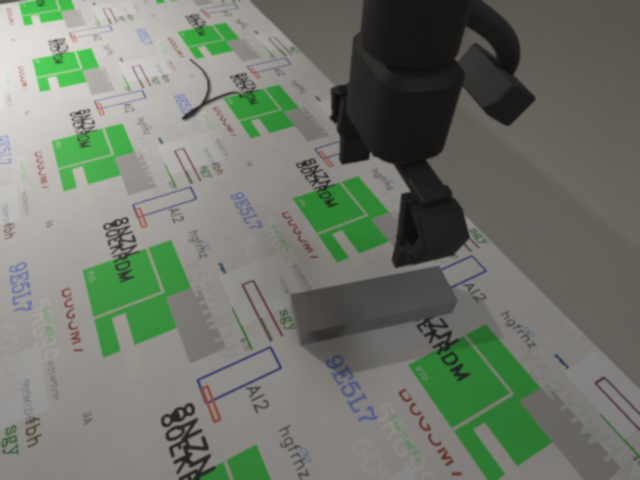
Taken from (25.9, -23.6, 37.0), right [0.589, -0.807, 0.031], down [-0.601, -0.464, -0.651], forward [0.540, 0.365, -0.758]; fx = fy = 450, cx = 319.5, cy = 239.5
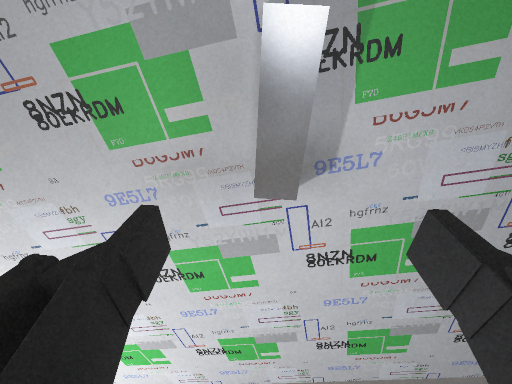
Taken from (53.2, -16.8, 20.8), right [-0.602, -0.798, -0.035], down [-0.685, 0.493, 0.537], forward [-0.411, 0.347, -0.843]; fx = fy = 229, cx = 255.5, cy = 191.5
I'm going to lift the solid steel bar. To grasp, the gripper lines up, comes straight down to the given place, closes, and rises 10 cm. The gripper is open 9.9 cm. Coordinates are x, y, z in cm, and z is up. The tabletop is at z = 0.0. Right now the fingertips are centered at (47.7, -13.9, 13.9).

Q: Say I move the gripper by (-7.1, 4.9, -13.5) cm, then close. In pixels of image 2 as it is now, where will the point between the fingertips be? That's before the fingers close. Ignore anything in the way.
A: (275, 206)

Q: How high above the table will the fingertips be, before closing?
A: 0.5 cm

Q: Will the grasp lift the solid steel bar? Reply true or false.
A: false

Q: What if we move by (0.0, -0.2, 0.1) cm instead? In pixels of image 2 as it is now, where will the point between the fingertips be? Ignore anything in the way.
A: (293, 230)

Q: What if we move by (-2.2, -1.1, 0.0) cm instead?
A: (339, 250)
